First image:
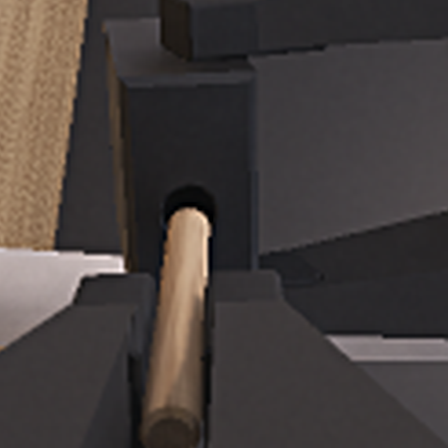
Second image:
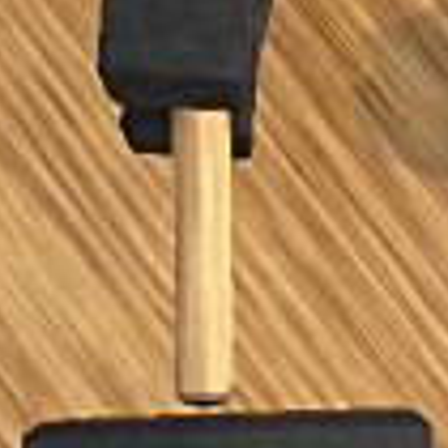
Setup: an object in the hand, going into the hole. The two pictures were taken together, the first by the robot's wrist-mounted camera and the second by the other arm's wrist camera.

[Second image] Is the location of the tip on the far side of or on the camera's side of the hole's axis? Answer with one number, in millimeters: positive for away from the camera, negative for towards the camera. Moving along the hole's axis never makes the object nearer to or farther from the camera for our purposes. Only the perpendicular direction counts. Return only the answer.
0
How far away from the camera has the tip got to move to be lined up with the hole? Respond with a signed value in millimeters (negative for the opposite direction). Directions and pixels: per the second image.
0
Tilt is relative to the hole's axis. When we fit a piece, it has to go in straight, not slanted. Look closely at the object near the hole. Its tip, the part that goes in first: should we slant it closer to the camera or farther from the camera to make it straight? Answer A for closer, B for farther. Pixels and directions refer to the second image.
B
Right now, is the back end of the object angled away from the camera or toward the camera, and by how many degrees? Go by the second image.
Away from the camera, 8 degrees
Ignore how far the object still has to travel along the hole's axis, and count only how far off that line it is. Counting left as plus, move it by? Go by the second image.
-2 mm
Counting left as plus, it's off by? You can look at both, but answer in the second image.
2 mm
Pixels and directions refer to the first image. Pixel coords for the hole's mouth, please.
(189, 212)
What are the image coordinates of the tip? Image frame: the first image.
(189, 225)
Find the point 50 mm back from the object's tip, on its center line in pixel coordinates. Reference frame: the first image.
(175, 382)
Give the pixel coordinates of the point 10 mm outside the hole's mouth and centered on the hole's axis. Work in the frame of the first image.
(197, 235)
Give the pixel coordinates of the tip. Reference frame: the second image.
(204, 403)
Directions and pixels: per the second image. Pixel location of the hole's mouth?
(220, 414)
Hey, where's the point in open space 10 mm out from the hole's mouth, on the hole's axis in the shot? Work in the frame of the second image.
(216, 321)
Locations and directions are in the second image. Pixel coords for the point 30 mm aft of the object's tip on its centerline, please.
(201, 133)
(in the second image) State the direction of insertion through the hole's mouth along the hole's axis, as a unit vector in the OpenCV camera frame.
[0.03, 1.00, 0.06]
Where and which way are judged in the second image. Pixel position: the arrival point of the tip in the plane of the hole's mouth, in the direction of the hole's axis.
(205, 415)
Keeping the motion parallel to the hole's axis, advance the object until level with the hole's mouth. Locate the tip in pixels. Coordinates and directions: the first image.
(188, 222)
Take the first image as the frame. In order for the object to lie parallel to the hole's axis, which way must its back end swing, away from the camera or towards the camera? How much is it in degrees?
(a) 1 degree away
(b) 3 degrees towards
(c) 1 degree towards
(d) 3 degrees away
d
